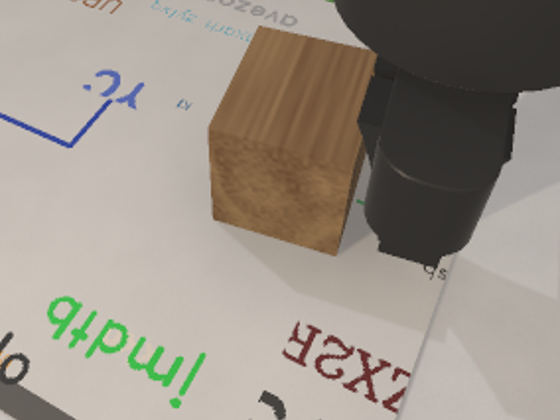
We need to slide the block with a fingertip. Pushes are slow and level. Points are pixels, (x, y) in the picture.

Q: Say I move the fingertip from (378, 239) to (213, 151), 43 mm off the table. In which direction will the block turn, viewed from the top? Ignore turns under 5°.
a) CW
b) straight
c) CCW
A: a
